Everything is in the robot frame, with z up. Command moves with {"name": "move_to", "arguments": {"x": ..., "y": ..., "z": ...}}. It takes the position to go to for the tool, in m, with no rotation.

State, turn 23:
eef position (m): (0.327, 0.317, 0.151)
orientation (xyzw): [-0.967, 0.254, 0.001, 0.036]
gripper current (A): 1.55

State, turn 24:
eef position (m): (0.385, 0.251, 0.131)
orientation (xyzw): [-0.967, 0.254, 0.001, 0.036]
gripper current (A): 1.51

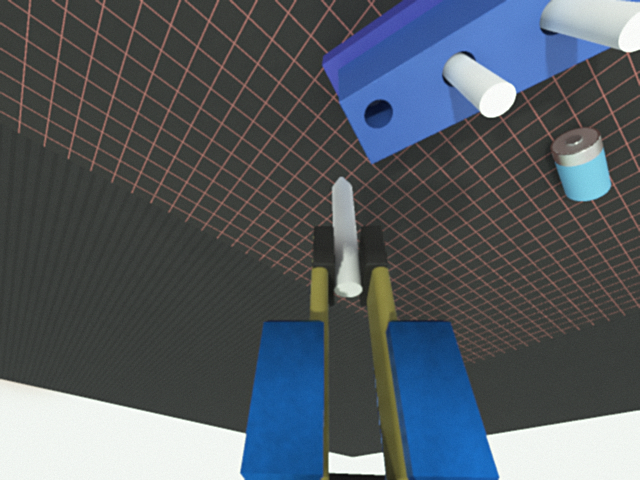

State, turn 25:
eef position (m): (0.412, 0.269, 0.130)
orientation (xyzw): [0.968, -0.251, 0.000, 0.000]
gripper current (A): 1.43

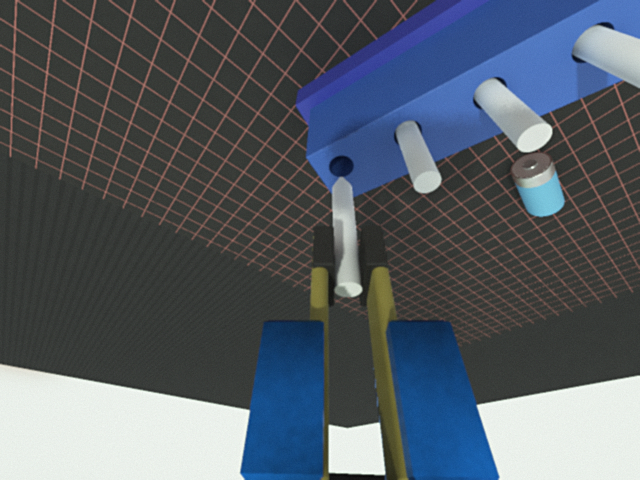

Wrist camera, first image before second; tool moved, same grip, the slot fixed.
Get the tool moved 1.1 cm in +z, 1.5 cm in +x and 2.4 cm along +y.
{"name": "move_to", "arguments": {"x": 0.427, "y": 0.293, "z": 0.141}}
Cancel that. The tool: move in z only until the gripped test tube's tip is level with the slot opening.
{"name": "move_to", "arguments": {"x": 0.412, "y": 0.269, "z": 0.128}}
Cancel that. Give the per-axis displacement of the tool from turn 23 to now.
(0.085, -0.048, -0.021)
